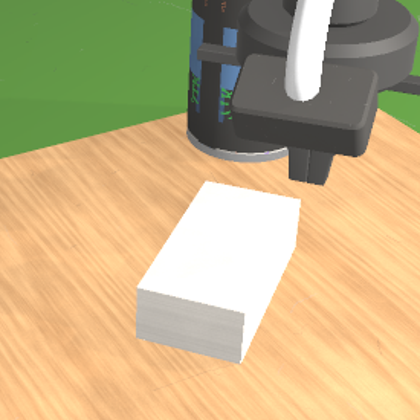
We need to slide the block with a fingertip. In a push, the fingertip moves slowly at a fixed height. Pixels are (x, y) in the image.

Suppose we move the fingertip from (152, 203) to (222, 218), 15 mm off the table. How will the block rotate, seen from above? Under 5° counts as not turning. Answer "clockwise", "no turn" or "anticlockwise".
clockwise

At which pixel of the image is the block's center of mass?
(221, 265)

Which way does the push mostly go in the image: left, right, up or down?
right
